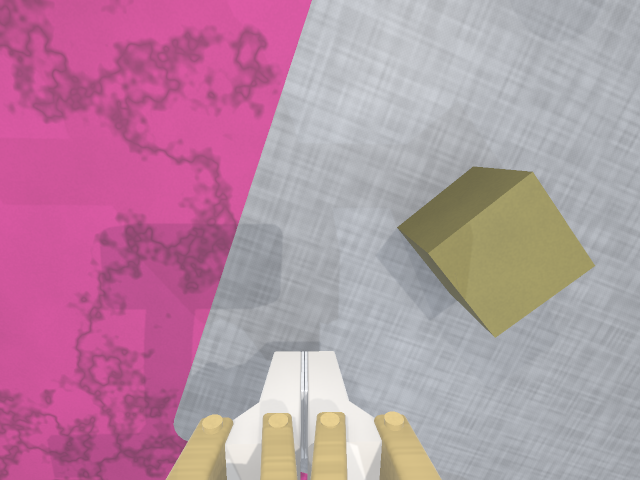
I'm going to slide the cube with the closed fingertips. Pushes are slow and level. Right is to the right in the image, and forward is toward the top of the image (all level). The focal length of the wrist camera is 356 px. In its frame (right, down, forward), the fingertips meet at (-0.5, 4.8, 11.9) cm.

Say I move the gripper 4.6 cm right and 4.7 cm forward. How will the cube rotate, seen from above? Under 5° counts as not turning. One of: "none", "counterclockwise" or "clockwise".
clockwise

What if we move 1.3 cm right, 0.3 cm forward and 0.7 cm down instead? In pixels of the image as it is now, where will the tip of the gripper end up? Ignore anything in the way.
(341, 360)
